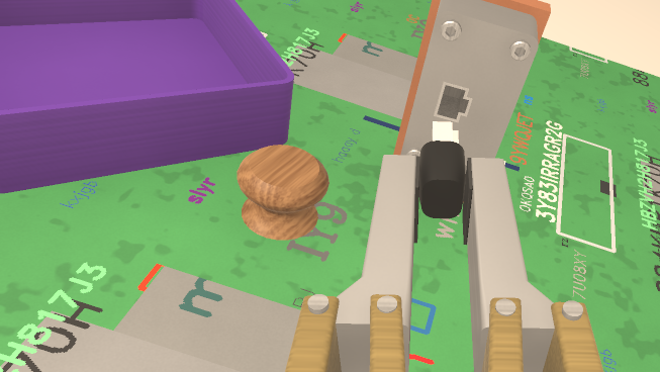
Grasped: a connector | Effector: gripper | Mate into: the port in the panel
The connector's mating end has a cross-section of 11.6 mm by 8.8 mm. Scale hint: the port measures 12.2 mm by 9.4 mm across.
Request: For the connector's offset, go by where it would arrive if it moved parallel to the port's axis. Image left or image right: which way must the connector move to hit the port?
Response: Image right

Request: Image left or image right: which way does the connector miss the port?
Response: Image left

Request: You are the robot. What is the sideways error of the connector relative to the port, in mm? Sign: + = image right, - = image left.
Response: -1.4 mm

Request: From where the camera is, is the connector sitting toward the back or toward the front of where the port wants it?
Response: back

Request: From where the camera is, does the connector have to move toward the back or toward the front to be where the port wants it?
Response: front

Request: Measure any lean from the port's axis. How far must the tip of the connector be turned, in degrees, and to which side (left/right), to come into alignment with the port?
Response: 5.6 degrees, right

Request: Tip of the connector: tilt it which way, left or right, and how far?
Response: 5.6° to the right

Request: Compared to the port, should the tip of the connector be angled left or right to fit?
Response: Right.

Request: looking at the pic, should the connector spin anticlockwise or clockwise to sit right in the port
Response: clockwise

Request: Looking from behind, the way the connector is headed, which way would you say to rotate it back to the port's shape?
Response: Clockwise.
